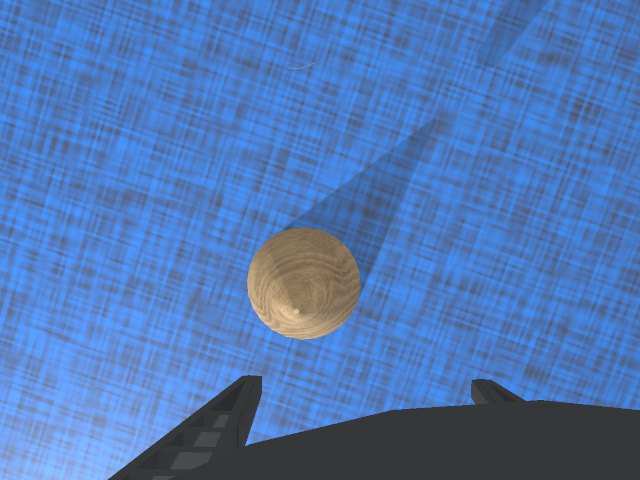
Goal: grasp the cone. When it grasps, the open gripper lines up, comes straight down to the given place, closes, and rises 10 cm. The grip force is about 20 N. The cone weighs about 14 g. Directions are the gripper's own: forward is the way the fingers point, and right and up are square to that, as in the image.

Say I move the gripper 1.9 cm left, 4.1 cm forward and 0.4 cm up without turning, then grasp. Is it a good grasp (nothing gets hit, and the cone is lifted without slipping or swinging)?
No.
